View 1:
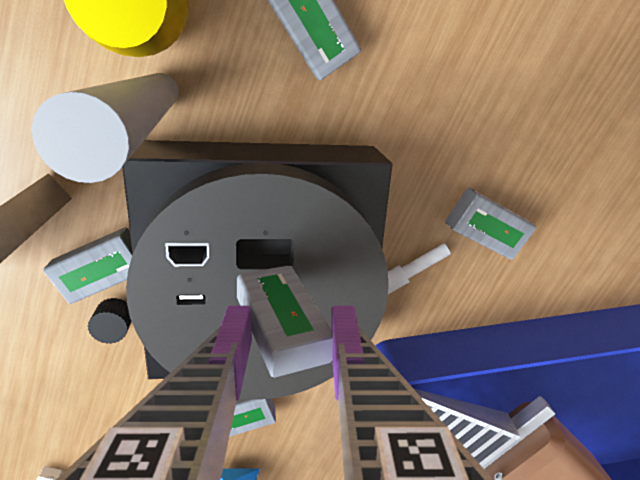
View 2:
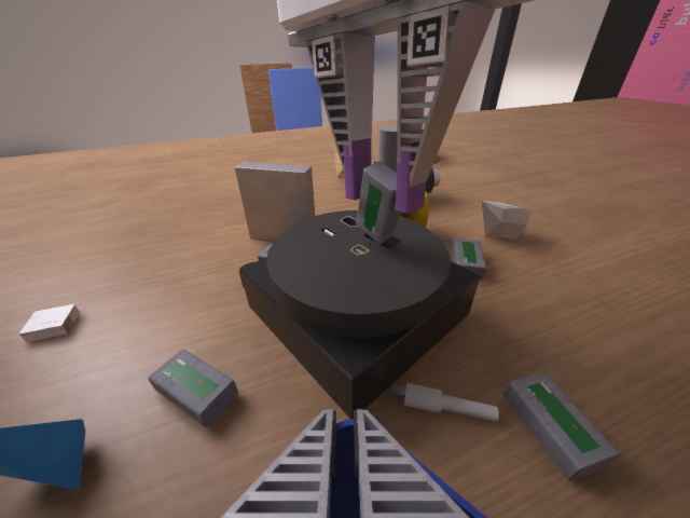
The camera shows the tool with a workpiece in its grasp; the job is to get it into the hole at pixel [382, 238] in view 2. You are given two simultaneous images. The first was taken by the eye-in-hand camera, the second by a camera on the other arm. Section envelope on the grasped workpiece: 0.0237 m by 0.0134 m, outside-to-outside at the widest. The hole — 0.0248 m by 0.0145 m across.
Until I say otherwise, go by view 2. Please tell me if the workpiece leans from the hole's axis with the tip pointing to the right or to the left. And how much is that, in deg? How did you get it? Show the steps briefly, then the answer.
Tip at (374, 229)
30 mm back along its center line: (381, 195)
If it were straight, that would be at (376, 186)
The difference has a component of 5.9 px to the right
At about 1.71 px/mm, that's 5.9 / 1.71 = 3.5 mm
Its rear end leans asin(3.5 / 30) = 7° that way, so its tip points to the left
Final answer: left, 7°
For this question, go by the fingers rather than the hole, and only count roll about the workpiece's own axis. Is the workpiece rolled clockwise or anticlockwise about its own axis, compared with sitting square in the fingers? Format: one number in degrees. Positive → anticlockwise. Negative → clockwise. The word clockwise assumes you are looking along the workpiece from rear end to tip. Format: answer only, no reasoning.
-6
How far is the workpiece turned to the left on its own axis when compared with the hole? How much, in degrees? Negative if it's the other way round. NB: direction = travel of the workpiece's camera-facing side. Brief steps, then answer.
Across its tip, its midline runs from (362, 219) to (386, 240)
Matched to the hole, that would run from (362, 219) to (386, 240)
So it's rolled about 0°
Final answer: 0
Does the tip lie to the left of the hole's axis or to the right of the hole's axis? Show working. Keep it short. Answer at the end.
Tip at (374, 229), hole at (382, 238)
Gap along the axis ≈ 9.5 mm
Pushed straight in, it lands at (373, 242)
Its miss has a component of 8.4 px to the left
Scale that way ≈ 1.48 px/mm
Offset = 8.4 / 1.48 = 5.7 mm
Final answer: left
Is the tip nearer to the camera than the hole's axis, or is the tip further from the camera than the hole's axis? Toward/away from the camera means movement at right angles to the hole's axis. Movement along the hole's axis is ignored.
nearer
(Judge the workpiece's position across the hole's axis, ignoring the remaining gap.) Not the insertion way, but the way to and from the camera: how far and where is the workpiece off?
5.7 mm too close to the camera
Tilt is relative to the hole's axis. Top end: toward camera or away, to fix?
away
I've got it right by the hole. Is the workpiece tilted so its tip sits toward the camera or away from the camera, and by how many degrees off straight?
Tip away from the camera, 18°
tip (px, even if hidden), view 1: (264, 281)
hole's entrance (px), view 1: (265, 254)
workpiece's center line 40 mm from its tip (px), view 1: (300, 349)
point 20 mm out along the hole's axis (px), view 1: (266, 276)
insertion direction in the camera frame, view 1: [-0.12, -0.40, 0.91]
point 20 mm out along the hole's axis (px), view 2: (384, 211)
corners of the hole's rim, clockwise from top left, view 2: (362, 235), (376, 228), (403, 241), (388, 249)
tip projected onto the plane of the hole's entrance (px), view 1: (264, 271)
